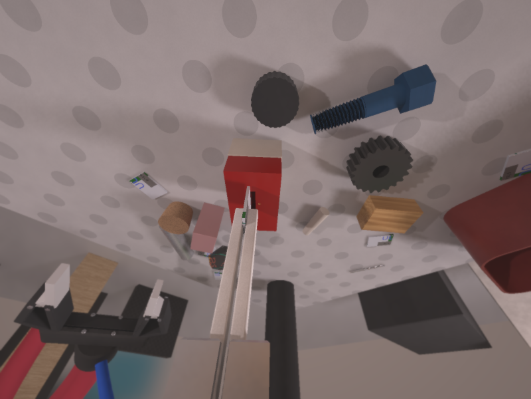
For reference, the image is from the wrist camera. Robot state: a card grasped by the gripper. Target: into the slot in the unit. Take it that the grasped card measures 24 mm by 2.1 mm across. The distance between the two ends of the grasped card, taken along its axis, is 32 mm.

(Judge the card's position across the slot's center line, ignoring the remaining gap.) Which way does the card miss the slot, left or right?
left
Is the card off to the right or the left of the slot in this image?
The left
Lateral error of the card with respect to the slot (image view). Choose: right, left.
Left
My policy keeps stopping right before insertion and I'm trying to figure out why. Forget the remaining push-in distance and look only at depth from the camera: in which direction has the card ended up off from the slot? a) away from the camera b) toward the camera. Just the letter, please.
b
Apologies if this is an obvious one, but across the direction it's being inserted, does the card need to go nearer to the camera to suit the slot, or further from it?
further
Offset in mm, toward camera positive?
8.1 mm
